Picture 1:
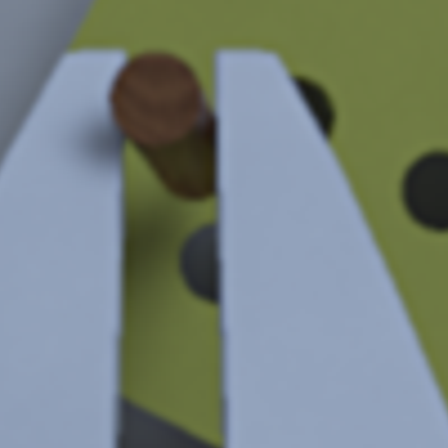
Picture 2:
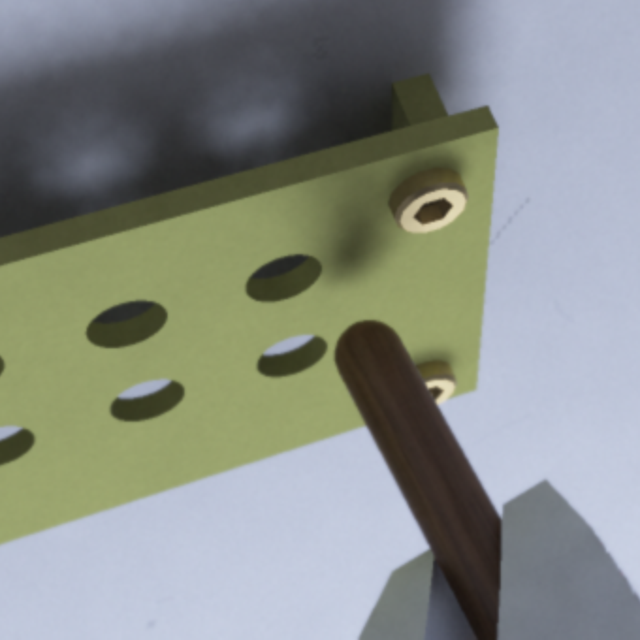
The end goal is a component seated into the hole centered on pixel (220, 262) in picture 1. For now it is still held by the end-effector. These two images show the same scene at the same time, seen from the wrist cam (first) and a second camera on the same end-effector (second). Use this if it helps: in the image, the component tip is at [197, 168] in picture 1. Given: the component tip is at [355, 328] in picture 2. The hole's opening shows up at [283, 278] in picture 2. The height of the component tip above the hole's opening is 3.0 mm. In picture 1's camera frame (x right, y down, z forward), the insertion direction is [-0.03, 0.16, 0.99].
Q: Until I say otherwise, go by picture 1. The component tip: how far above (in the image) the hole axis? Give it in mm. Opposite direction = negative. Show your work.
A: Tip at [197, 168], hole at [220, 262]
Gap along the axis ≈ 3.0 mm
Pushed straight in, it lands at [195, 172]
Its miss has a component of 90.6 px toward the top of the picture
Scale that way ≈ 14.15 px/mm
Offset = 90.6 / 14.15 = 6.4 mm
Answer: +6.4
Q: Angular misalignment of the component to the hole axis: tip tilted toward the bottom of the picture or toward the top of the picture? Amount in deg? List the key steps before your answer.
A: Tip at [197, 168]
30 mm back along its center line: [157, 101]
If it were straight, that would be at [219, 119]
The difference has a component of 18.2 px toward the top of the picture
At about 17.6 px/mm, that's 18.2 / 17.6 = 1.0 mm
Its rear end leans asin(1.0 / 30) = 2° that way, so its tip points toward the bottom of the picture
Answer: 2 degrees down
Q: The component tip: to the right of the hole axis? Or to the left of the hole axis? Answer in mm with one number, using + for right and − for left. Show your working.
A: Tip at [197, 168], hole at [220, 262]
Gap along the axis ≈ 3.0 mm
Pushed straight in, it lands at [195, 172]
Its miss has a component of 24.3 px left
Scale that way ≈ 14.11 px/mm
Offset = 24.3 / 14.11 = 1.7 mm
Answer: -1.7
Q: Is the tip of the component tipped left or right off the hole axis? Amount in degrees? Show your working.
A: Tip at [197, 168]
30 mm back along its center line: [157, 101]
If it were straight, that would be at [219, 119]
The difference has a component of 61.8 px left
At about 17.69 px/mm, that's 61.8 / 17.69 = 3.5 mm
Its rear end leans asin(3.5 / 30) = 7° that way, so its tip points right
Answer: 7 degrees right
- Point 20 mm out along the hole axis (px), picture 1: [237, 246]
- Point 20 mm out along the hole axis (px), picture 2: [367, 520]
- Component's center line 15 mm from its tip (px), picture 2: [443, 492]
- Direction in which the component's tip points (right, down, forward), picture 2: [-0.47, -0.68, 0.56]
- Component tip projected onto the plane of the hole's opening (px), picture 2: [343, 296]
